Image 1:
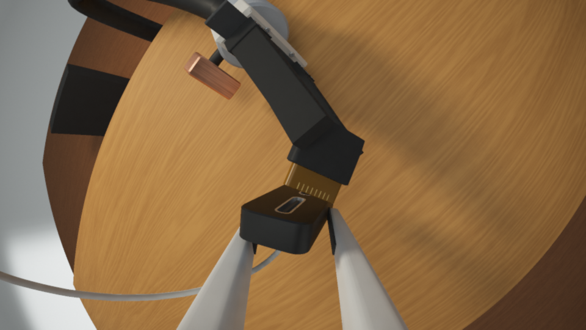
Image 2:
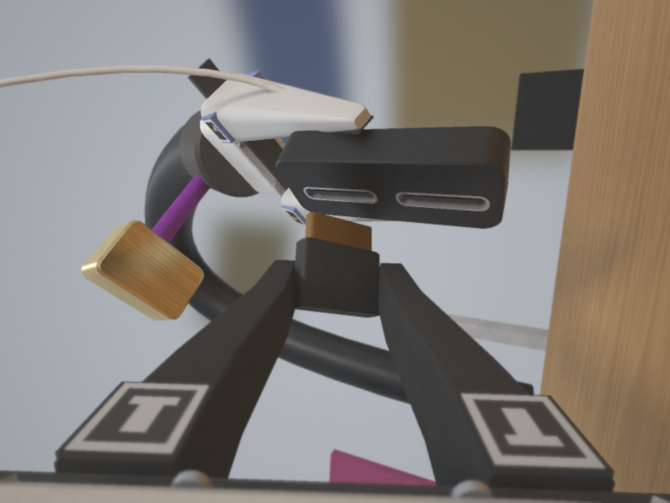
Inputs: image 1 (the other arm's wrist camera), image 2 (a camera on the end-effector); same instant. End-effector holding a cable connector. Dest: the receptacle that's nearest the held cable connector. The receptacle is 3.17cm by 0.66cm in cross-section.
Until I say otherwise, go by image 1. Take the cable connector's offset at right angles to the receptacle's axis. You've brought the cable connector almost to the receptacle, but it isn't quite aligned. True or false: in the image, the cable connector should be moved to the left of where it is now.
True
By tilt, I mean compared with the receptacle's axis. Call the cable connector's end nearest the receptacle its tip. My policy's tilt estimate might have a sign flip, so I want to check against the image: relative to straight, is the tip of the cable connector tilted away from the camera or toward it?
The tip is tilted toward the camera.
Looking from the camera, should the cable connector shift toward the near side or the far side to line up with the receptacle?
Far side
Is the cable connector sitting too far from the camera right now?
No
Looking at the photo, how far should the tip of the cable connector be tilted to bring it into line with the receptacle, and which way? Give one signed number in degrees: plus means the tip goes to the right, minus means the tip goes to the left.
15°
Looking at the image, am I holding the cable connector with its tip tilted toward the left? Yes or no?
Yes
